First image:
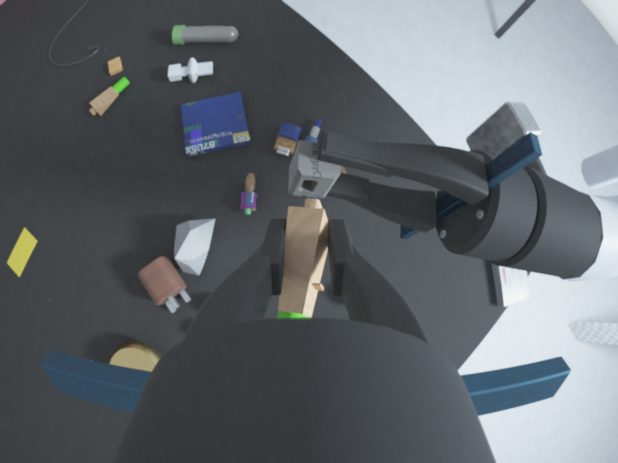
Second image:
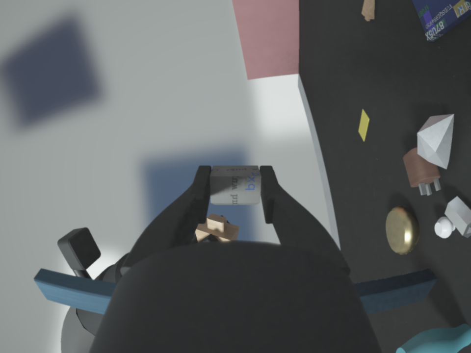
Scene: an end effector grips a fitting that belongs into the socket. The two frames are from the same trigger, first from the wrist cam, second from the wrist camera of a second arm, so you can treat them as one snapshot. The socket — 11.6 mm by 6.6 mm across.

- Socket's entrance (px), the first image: [308, 186]
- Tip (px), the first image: [314, 204]
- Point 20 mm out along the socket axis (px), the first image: [307, 227]
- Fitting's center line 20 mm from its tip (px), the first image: [306, 249]
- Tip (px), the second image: [216, 218]
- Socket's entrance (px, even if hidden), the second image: [234, 197]
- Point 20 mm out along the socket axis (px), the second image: [234, 227]
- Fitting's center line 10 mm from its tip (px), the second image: [217, 230]
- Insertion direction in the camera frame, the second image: [0.00, -0.94, -0.33]
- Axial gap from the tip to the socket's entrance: 1.34 cm
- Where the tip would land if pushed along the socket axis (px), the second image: [216, 197]
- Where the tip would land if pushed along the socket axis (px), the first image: [314, 176]
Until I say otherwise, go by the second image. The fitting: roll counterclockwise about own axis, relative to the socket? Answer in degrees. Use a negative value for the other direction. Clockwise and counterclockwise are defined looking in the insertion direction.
24
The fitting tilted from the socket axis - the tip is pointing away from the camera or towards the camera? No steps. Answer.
Towards
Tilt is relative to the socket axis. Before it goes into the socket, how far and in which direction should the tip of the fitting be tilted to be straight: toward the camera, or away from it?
9° away from the camera
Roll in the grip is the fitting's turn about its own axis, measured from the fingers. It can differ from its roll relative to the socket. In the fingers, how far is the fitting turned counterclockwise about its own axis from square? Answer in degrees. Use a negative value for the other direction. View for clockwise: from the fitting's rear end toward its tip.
11
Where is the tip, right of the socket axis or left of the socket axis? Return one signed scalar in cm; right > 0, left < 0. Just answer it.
-1.03
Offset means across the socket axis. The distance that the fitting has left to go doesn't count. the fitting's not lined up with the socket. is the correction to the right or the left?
to the right
